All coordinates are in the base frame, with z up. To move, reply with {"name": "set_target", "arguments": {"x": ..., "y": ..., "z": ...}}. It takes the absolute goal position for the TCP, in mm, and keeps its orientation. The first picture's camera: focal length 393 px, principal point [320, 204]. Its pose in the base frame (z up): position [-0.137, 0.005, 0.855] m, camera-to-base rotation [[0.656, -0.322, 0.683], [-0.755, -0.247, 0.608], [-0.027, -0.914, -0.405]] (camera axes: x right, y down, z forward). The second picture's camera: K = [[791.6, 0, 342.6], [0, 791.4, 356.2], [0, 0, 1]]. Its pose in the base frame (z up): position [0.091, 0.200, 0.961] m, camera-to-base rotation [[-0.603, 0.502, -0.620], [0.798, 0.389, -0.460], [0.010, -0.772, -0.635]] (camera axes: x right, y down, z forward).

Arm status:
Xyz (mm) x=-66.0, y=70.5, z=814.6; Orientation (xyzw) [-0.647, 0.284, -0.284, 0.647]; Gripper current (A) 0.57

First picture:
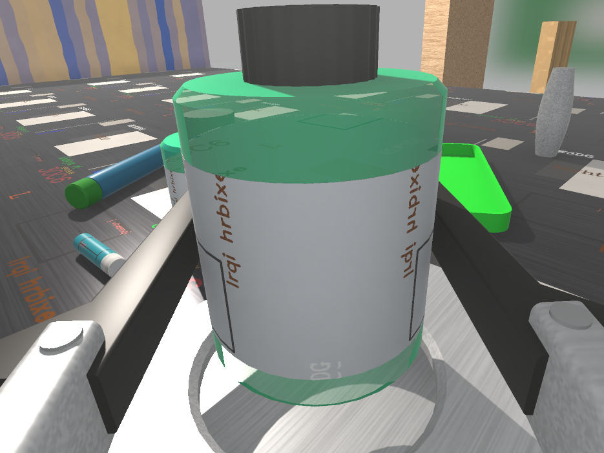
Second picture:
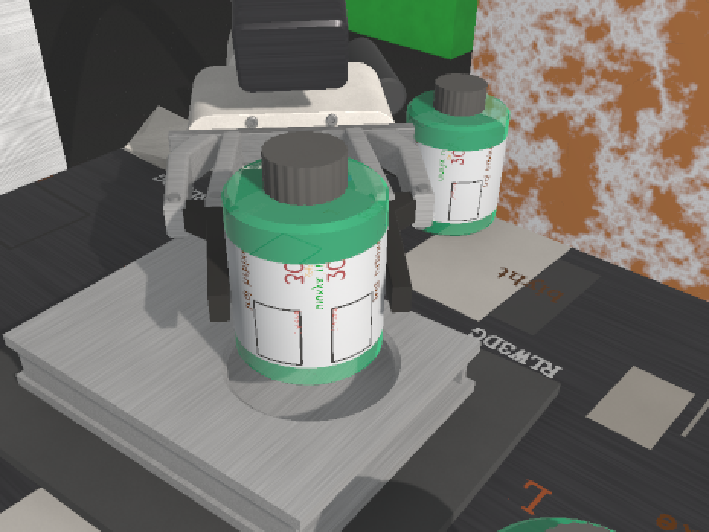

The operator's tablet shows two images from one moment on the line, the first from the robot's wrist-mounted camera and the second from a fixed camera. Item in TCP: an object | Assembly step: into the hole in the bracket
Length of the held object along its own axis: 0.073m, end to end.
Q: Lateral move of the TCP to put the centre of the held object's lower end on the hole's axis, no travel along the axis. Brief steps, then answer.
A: Now at x=-66.0, y=70.5, z=814.6
Move by x=-1.6, y=-0.6, z=0.0
x: -66.0 - 1.6 = -67.6
y: 70.5 - 0.6 = 69.9
z: 814.6 + 0.0 = 814.6
Answer: {"name": "set_target", "arguments": {"x": -67.6, "y": 69.9, "z": 814.6}}
